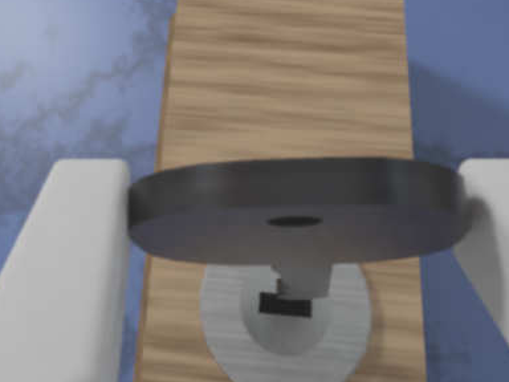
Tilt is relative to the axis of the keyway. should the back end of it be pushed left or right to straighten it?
right

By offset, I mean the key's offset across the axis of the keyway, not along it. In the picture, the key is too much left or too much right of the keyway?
Too much right

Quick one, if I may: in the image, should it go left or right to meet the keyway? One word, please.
left

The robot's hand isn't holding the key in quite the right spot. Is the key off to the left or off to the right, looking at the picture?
It's off to the right.

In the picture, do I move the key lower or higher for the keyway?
Move it lower in the picture.

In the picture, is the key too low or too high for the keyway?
It's too high in the picture.

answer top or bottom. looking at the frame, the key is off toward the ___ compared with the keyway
top

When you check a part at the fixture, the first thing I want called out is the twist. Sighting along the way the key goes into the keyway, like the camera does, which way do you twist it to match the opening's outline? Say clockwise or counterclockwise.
clockwise

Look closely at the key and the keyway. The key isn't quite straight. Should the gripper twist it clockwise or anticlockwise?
clockwise
